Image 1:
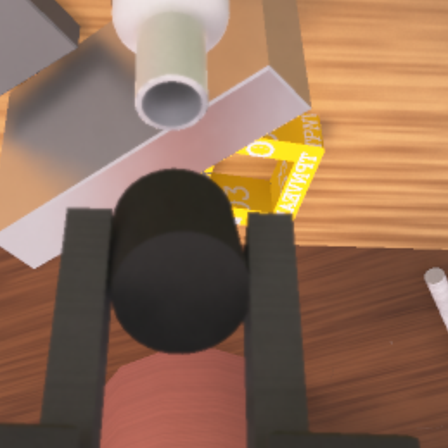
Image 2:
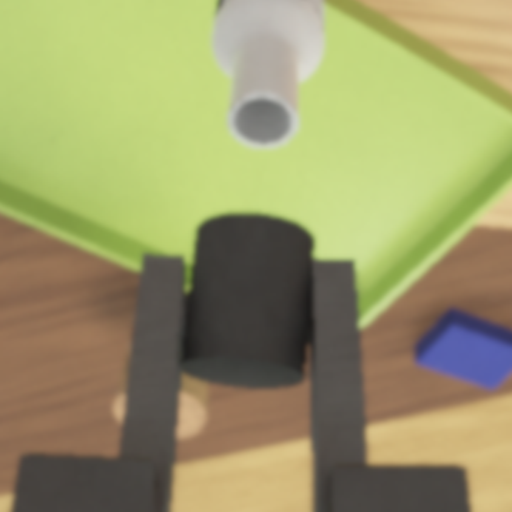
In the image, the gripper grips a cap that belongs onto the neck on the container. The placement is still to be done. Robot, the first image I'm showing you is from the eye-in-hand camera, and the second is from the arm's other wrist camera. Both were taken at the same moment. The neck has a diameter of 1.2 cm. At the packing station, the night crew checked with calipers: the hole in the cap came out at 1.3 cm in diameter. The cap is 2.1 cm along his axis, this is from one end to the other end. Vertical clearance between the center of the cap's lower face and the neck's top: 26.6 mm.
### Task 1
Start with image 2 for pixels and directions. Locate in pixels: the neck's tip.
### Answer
(262, 121)

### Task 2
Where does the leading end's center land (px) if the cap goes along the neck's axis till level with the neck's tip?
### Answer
(262, 123)

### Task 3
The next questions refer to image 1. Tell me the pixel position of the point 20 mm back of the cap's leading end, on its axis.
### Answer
(181, 290)

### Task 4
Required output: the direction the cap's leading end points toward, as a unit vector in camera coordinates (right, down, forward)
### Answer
[-0.04, -0.44, 0.90]

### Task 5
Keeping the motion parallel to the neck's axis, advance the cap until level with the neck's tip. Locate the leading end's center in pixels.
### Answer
(171, 102)

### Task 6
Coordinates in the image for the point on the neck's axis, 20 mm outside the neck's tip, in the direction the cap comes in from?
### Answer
(172, 193)

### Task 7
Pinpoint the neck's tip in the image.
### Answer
(171, 104)

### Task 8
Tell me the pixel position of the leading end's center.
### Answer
(173, 224)

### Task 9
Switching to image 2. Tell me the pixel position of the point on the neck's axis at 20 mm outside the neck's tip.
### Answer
(257, 202)

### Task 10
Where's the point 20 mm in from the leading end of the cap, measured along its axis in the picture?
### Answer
(242, 366)

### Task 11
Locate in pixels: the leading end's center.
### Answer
(255, 235)

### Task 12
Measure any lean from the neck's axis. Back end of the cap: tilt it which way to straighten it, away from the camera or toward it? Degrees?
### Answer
Toward the camera, 23°

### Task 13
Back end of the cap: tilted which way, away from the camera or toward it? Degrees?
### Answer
Away from the camera, 23°

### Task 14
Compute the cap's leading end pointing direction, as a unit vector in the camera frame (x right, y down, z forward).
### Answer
[0.10, -0.94, 0.32]
